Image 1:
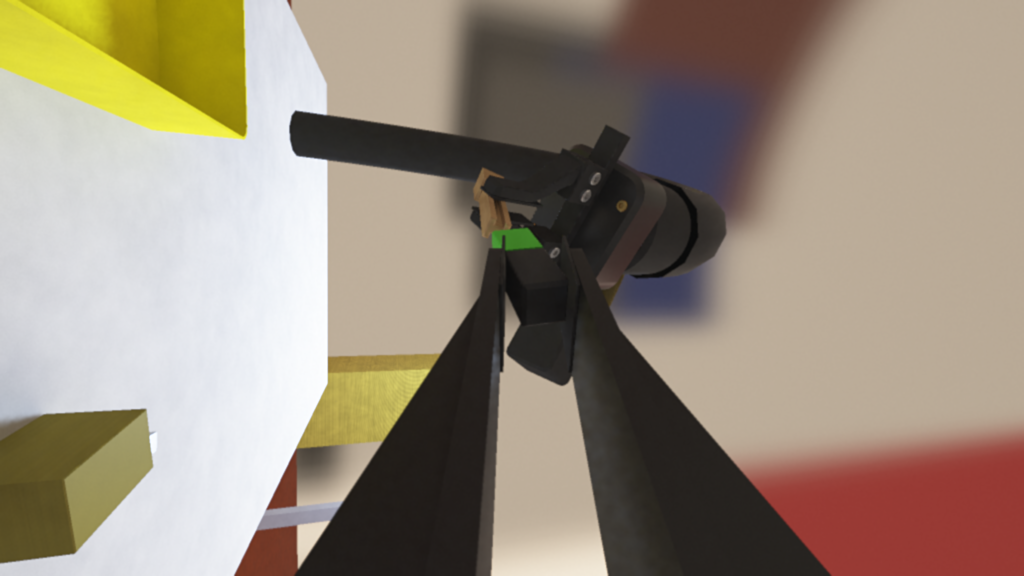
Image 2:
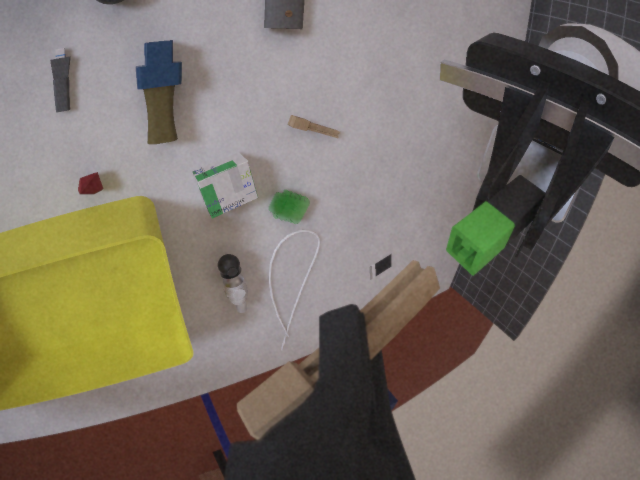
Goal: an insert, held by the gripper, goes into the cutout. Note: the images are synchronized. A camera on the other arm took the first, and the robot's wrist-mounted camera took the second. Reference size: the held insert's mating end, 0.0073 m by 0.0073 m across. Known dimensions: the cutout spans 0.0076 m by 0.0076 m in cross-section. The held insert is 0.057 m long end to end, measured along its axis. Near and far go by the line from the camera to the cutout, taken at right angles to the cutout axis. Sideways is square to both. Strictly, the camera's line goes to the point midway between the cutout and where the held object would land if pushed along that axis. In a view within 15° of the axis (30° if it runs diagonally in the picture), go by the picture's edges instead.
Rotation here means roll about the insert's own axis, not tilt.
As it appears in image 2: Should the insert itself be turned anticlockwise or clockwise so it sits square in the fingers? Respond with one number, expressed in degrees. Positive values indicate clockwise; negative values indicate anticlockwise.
+1

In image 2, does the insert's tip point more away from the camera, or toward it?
Away

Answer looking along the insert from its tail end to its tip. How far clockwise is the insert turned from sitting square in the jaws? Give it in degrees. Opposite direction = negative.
-1
